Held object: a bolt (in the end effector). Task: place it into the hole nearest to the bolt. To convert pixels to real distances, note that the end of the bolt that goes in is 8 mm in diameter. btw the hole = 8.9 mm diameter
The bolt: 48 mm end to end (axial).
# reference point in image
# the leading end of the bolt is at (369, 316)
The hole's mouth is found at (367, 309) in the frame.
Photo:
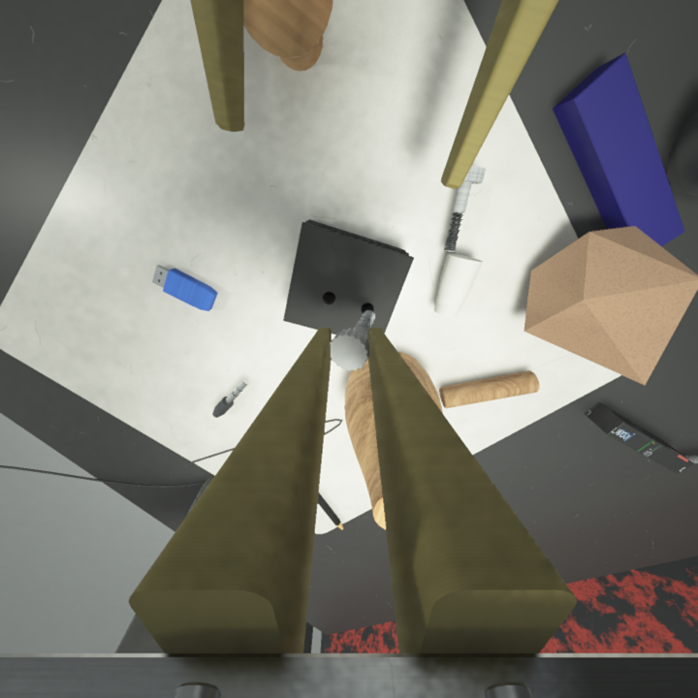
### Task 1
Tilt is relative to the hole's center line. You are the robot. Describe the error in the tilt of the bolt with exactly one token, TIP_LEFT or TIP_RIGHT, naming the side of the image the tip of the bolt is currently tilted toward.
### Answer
TIP_RIGHT
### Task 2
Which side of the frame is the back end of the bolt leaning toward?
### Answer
Left
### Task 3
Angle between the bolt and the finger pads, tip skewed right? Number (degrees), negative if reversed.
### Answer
+16
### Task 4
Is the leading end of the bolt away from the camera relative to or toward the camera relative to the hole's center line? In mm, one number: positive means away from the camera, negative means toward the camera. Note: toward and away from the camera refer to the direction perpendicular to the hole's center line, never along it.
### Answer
-1.0
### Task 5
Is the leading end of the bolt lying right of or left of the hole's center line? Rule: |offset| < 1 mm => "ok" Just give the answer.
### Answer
ok
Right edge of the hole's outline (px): (374, 307)
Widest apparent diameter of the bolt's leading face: 12 px
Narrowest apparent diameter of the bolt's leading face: 11 px
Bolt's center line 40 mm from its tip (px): (351, 345)
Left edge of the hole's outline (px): (360, 310)
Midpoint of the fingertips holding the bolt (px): (349, 340)
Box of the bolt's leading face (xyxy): [363, 310, 375, 321]
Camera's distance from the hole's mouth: 18.5 cm
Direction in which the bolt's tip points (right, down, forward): [0.27, -0.47, 0.84]
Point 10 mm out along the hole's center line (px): (368, 314)
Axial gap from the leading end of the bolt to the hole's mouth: 15.5 mm
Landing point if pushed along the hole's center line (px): (367, 307)
